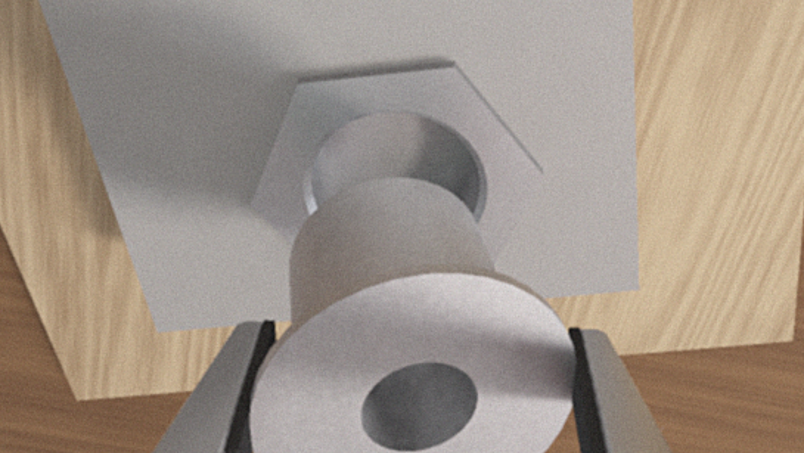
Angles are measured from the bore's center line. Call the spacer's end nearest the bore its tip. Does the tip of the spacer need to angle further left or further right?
Further right
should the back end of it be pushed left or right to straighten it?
left
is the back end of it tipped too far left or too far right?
right
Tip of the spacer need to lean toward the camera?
Yes
